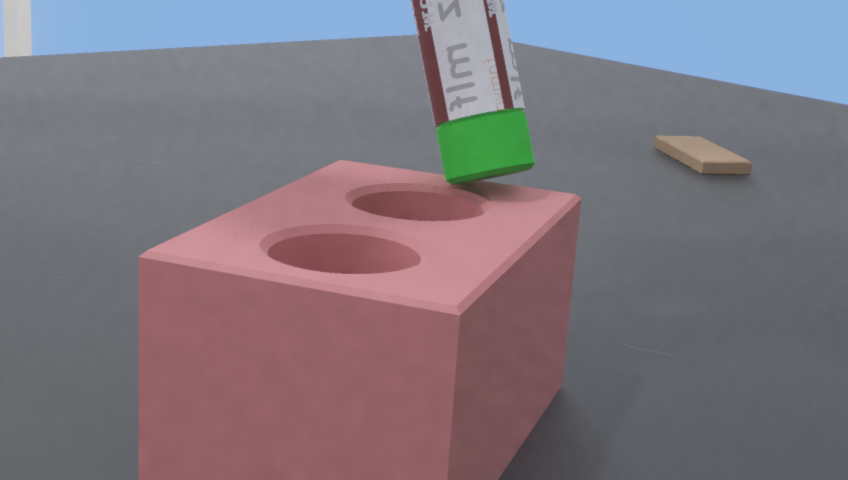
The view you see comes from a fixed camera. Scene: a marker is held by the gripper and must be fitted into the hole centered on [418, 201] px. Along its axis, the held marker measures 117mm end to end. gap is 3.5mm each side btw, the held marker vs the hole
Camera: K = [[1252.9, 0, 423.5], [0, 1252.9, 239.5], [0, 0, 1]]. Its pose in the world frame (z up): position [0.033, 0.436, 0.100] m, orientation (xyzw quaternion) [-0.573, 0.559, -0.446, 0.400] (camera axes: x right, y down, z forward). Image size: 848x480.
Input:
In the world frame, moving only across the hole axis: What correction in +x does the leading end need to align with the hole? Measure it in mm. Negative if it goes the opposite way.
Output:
-10
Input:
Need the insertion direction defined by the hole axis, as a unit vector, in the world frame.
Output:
[0.00, 0.00, -1.00]
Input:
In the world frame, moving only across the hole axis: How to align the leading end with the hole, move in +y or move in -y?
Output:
+y
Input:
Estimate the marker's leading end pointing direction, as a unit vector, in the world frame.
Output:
[-0.28, -0.25, -0.93]
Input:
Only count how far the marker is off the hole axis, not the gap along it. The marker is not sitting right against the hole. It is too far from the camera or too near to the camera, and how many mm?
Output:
Too far from the camera, by 11 mm.
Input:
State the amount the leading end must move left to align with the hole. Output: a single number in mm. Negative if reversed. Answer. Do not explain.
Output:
14
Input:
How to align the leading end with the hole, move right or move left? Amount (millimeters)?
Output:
14 mm left
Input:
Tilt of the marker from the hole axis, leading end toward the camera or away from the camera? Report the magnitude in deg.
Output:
16 degrees toward
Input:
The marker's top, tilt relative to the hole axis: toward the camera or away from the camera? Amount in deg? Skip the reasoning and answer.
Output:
16 degrees away
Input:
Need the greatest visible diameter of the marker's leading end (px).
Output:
81
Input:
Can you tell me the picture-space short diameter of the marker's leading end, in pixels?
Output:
3
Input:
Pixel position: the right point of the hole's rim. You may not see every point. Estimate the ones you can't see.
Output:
(484, 205)
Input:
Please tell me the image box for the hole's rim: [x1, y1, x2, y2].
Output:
[351, 184, 484, 219]
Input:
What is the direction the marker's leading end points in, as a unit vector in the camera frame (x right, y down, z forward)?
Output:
[0.19, 0.98, 0.00]
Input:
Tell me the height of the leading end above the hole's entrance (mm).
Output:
3
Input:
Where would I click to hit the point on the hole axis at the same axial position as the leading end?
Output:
(419, 185)
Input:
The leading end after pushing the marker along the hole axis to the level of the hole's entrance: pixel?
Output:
(490, 192)
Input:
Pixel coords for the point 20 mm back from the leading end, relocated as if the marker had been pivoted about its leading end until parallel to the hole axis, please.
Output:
(499, 74)
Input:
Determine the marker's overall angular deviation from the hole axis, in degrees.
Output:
22
